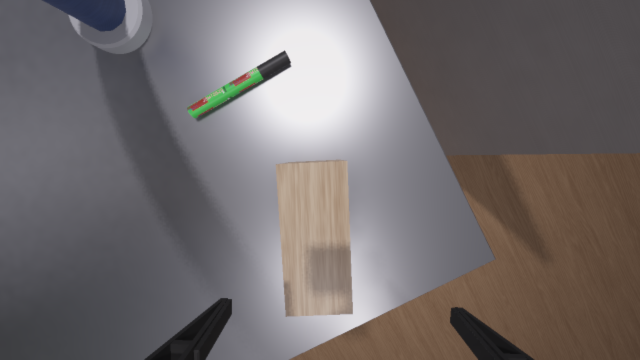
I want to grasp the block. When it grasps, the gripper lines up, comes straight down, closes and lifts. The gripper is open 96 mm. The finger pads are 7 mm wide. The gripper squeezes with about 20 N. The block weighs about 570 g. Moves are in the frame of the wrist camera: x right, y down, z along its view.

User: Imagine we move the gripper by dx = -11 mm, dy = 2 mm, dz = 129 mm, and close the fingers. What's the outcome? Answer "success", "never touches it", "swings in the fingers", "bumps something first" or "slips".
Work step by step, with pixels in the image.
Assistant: Open fingertips: (268, 240) and (367, 243)
Their height above the table: 90 mm
Way in: clear.
The fingers overlap it by 9 mm from their tips.
Width at the pads: 65 mm
Once gripped, the pads press on it about 5° from head-on.
Weight: about 570 g
Center of mass: (316, 226), 4 mm horizontally from the middle of where it's gripped
The pads can hold that.
Answer: success
